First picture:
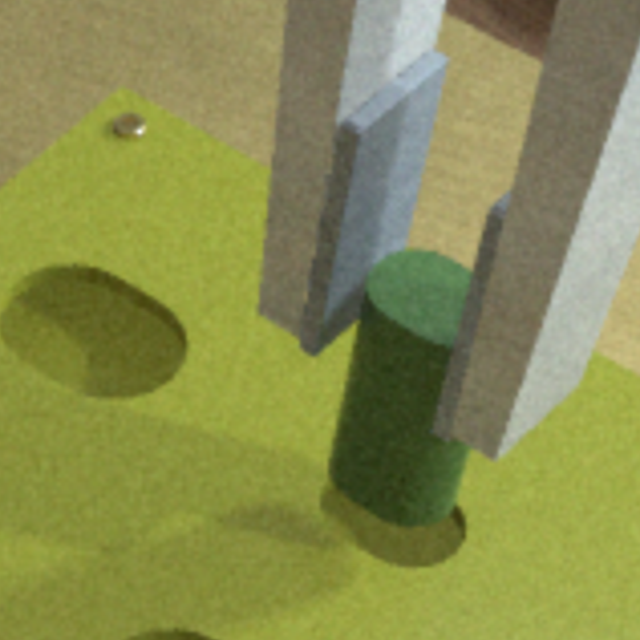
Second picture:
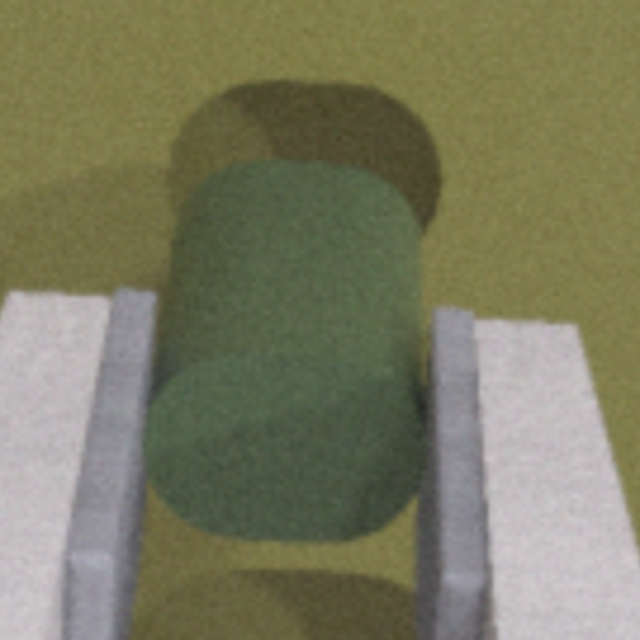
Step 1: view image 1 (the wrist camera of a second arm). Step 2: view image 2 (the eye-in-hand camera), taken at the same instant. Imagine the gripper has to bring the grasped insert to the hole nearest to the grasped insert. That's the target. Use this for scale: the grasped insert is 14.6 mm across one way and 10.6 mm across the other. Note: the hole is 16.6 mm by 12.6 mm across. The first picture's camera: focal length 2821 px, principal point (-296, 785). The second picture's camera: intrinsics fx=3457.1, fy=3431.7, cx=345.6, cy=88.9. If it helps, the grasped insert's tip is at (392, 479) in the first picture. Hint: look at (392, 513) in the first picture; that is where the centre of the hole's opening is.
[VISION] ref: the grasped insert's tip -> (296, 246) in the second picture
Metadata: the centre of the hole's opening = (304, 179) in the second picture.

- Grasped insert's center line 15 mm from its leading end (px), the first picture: (415, 384)
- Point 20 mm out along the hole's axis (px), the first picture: (423, 390)
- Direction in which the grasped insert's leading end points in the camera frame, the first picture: [0.04, 0.56, 0.83]
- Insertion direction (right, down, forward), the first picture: [0.04, 0.56, 0.83]
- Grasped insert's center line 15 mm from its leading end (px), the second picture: (290, 348)
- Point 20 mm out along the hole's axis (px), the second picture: (297, 308)
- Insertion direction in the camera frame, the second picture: [0.01, -0.33, 0.94]
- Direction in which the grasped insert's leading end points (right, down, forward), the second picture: [0.01, -0.33, 0.94]
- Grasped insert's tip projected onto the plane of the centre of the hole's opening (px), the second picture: (299, 203)
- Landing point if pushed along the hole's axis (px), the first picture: (382, 521)

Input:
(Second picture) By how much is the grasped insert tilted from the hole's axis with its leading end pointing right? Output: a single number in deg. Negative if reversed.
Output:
0

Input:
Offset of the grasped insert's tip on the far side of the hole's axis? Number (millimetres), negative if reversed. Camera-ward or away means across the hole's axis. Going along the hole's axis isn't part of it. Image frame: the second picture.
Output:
1.6

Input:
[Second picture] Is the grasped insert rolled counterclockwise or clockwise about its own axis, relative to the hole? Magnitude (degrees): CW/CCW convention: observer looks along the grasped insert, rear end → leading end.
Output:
Clockwise, 2°
